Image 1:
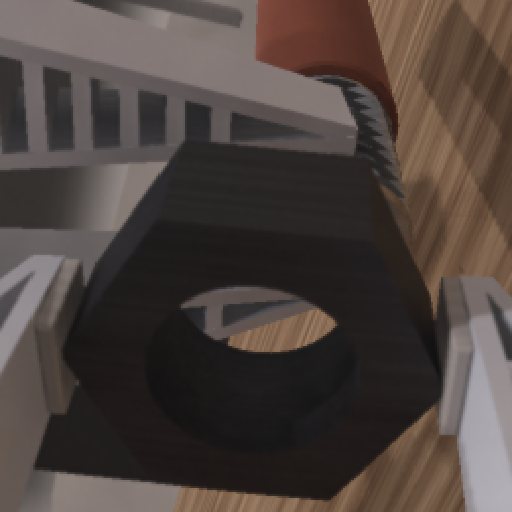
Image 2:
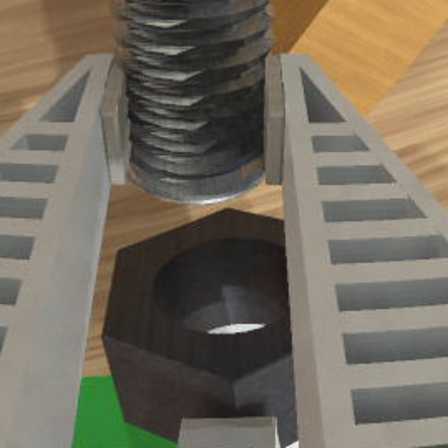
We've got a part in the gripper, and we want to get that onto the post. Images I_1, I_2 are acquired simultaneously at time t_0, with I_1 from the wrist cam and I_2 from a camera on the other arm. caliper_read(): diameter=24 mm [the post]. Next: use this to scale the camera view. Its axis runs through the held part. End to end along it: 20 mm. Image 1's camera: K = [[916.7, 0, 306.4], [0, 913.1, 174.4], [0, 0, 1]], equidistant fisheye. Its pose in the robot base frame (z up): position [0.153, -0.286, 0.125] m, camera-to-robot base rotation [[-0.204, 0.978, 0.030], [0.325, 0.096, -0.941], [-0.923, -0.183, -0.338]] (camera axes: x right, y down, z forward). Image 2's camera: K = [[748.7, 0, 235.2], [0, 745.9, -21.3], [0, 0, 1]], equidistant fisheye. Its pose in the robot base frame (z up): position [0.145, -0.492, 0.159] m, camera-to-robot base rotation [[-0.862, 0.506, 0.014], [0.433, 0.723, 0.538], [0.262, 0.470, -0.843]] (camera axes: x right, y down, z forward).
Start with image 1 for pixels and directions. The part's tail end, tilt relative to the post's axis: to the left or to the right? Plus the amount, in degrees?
3.0° left

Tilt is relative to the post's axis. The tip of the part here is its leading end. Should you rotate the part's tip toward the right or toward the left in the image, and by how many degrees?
Toward the left, 3.0°

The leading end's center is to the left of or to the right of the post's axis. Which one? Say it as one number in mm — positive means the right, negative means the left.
-10.6

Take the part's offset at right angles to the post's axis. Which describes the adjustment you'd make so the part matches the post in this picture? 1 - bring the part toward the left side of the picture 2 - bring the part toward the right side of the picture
2

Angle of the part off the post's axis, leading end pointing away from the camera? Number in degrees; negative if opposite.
4.6

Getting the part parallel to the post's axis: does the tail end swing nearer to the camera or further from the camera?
Further

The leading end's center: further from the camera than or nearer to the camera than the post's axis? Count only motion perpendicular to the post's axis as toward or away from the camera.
Nearer

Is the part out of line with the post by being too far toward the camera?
Yes
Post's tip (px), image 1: (337, 245)
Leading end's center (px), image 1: (263, 279)
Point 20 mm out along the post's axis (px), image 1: (346, 332)
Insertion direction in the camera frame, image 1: [-0.03, -0.51, 0.86]
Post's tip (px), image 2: (198, 164)
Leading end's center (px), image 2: (229, 281)
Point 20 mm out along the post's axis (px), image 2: (203, 258)
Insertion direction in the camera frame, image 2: [-0.02, -0.94, -0.33]
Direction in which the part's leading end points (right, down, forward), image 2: [-0.09, -0.96, -0.27]
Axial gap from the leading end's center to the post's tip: 15.3 mm
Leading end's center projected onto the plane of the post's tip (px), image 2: (227, 206)
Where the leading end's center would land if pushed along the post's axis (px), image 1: (263, 215)
